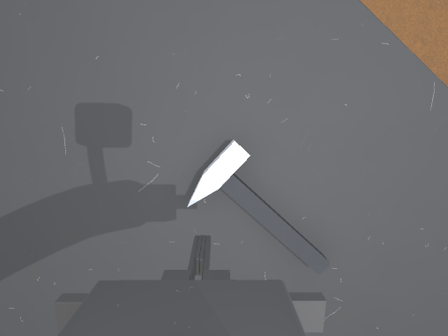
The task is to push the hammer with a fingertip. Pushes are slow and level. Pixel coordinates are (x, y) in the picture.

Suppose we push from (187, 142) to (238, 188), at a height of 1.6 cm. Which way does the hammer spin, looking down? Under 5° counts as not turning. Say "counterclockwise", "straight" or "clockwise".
straight
